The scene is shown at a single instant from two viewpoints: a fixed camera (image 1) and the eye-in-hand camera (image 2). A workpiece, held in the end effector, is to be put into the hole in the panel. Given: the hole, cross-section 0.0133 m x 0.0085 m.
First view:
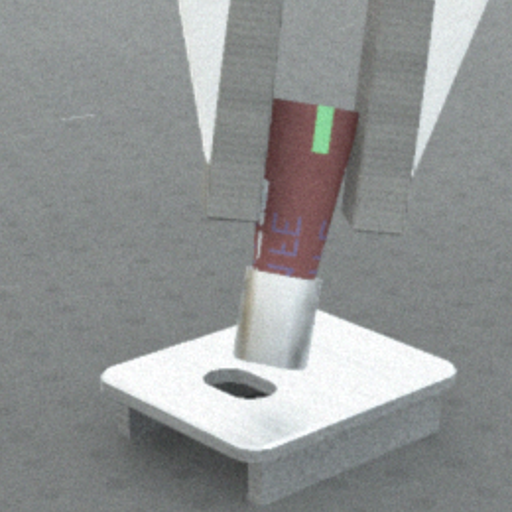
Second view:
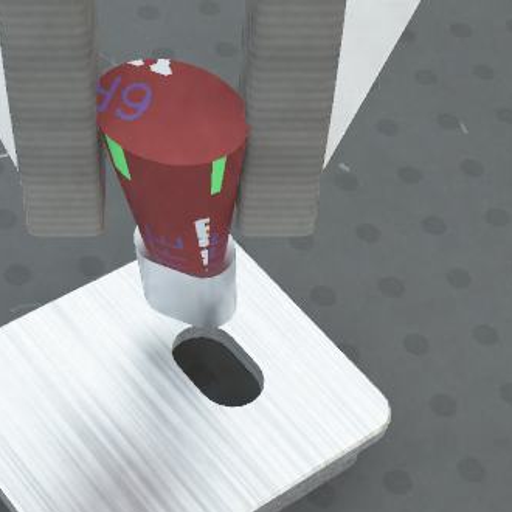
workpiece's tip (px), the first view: [269, 363]
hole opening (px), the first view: [239, 383]
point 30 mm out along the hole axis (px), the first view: [241, 199]
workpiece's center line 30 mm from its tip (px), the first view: [301, 167]
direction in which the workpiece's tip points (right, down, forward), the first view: [-0.16, 0.97, 0.16]
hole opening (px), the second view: [217, 365]
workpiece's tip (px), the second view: [190, 297]
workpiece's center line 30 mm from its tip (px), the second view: [175, 165]
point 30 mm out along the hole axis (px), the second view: [257, 193]
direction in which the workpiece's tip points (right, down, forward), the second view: [0.07, 0.36, 0.93]
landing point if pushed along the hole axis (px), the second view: [185, 327]
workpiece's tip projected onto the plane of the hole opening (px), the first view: [268, 397]
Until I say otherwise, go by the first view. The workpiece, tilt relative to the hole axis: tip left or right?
left
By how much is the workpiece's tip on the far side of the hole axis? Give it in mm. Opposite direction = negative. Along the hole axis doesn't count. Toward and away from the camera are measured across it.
-5.1
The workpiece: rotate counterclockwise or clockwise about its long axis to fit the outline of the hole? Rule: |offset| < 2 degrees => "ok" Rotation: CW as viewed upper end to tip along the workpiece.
clockwise
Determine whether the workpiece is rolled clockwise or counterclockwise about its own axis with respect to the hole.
counterclockwise
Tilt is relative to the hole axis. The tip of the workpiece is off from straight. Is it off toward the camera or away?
toward
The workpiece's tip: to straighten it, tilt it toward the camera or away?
Away, by 15°.
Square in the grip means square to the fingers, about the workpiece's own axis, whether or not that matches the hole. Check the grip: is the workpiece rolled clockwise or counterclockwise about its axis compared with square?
clockwise
